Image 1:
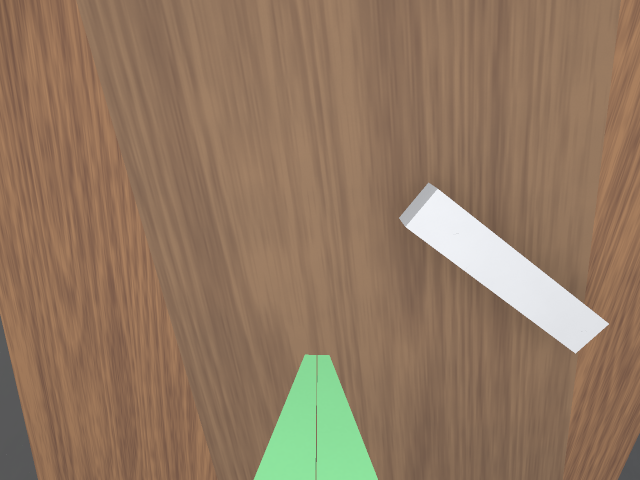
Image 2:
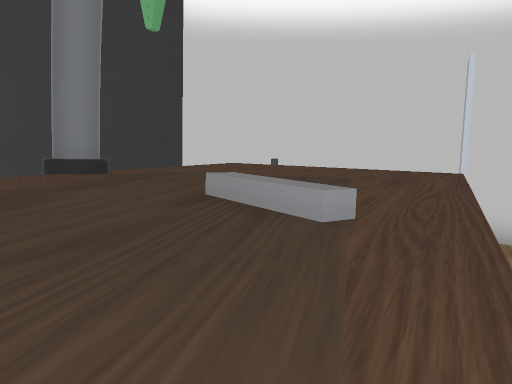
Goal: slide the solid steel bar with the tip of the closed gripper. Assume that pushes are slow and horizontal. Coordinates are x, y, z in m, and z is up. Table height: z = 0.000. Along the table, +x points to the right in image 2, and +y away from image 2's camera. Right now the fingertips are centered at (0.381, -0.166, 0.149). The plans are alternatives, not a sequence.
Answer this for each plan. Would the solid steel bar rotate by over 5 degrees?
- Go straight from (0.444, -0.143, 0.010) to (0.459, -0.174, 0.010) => No.
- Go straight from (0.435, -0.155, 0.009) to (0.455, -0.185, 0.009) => No.
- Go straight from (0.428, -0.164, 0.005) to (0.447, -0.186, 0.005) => No.
